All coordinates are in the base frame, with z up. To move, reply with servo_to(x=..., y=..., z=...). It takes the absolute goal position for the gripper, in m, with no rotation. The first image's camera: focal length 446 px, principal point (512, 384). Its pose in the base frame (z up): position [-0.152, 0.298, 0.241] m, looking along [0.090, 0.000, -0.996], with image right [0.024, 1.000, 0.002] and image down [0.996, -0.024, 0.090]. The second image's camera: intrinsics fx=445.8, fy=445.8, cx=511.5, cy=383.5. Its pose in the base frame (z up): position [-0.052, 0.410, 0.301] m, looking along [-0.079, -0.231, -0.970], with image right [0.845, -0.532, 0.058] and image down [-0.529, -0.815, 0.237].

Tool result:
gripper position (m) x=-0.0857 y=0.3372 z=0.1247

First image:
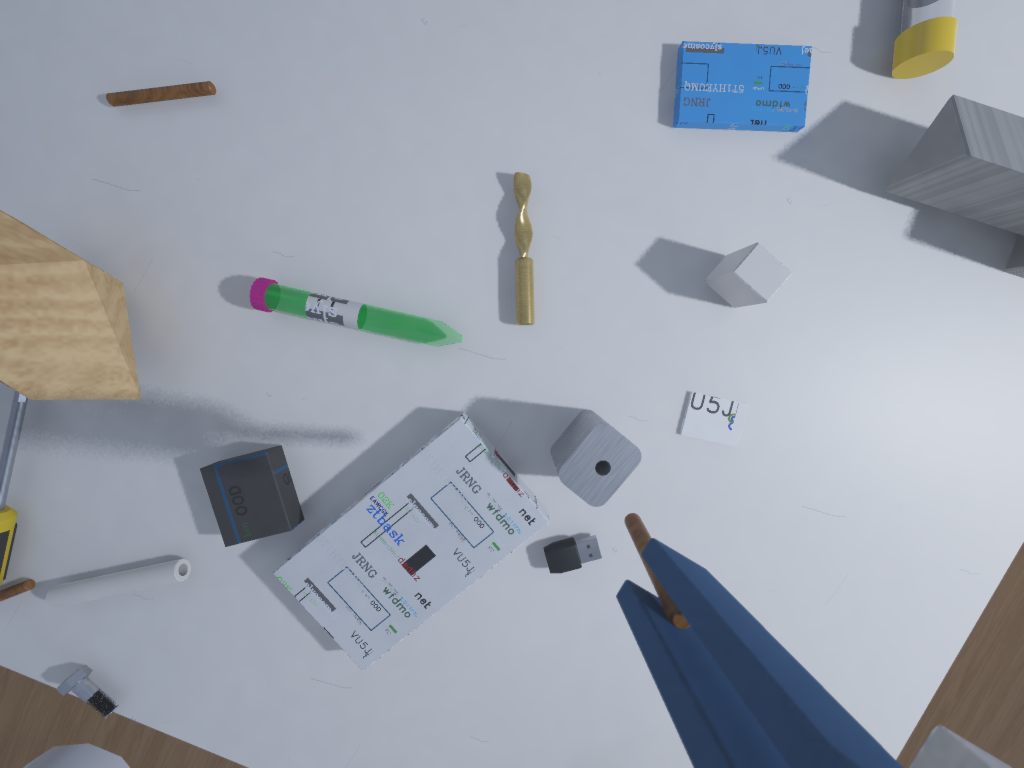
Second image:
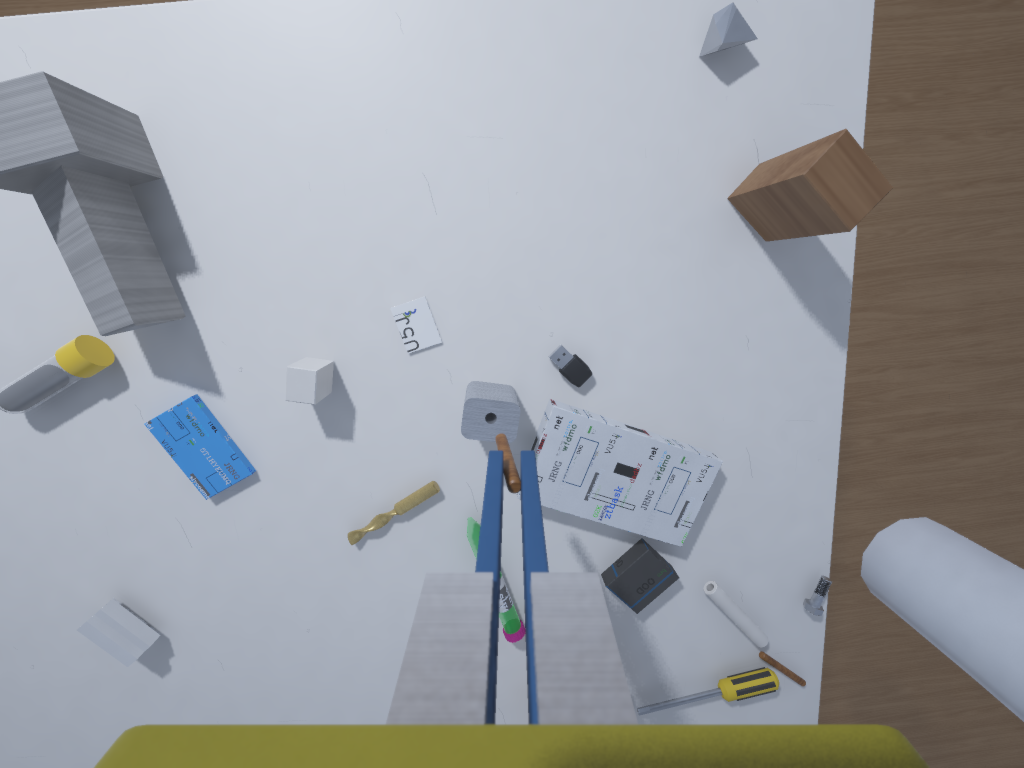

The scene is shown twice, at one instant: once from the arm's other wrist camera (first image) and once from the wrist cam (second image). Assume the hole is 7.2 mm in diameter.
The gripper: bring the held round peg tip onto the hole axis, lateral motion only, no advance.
servo_to(x=-0.0917, y=0.3362, z=0.1247)
